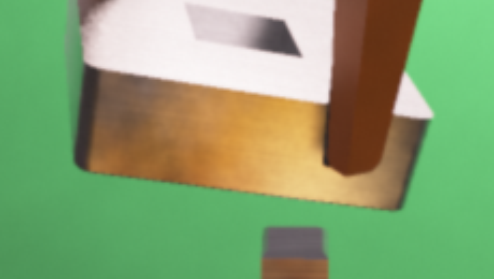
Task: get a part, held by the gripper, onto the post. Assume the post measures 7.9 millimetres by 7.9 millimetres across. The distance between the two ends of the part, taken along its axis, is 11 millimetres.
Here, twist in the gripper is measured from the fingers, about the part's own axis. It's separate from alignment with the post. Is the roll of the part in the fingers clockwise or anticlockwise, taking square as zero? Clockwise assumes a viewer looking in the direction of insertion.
clockwise
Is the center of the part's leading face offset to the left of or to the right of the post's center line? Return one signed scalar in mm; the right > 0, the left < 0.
-8
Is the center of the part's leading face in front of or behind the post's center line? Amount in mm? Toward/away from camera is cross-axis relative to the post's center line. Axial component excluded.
5 mm behind
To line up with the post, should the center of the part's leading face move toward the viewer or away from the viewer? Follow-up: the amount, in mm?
5 mm toward
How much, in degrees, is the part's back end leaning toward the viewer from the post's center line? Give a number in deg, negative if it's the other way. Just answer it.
+1.9
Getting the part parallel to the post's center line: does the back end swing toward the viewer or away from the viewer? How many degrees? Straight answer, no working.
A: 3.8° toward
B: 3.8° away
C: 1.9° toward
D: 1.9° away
D
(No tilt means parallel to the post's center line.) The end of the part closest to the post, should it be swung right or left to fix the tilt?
It should be swung right.
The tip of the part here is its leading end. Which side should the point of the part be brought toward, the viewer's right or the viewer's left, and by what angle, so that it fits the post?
The viewer's right, 12.0°
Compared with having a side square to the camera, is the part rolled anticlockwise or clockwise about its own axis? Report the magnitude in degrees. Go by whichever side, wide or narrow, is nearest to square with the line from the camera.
12.1° anticlockwise
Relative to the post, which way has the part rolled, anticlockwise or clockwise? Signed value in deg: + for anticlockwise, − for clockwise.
+11.3
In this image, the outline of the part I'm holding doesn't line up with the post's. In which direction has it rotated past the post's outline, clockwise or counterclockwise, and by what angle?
Counterclockwise, 11.3°.
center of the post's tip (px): (295, 238)
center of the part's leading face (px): (224, 122)
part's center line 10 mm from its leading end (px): (241, 35)
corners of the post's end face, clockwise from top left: (268, 226), (322, 227), (323, 251), (266, 250)
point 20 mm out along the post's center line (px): (297, 67)
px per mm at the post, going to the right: 8.4
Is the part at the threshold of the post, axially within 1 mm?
no
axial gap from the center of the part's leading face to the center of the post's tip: 12 mm
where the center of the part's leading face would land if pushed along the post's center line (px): (227, 220)
